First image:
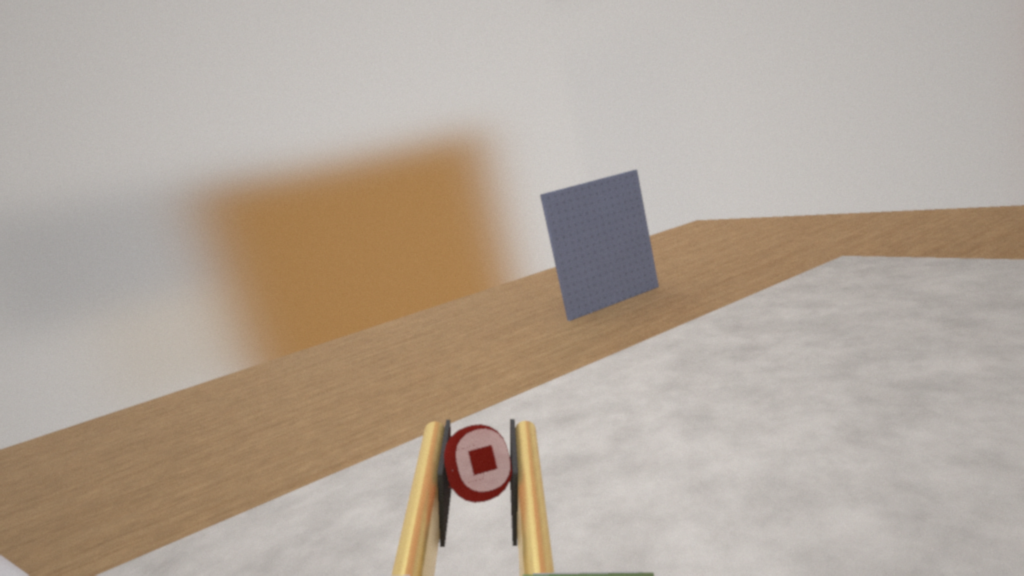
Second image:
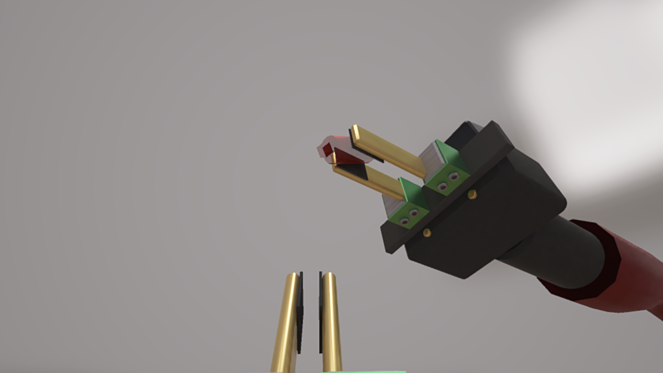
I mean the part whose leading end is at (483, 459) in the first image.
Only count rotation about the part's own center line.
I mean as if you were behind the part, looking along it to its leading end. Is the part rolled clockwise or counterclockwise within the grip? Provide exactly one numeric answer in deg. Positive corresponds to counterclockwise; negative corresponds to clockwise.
14
